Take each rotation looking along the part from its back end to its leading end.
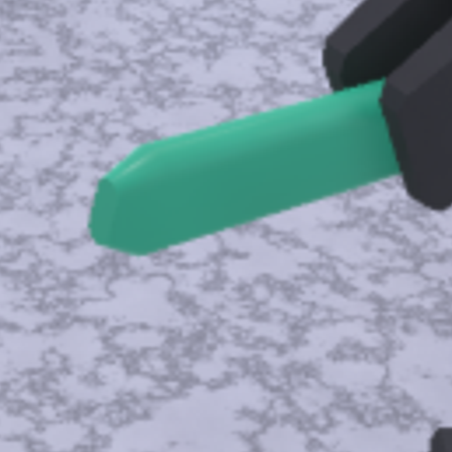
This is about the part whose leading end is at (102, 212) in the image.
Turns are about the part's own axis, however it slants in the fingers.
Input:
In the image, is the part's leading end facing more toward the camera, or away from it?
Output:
Toward
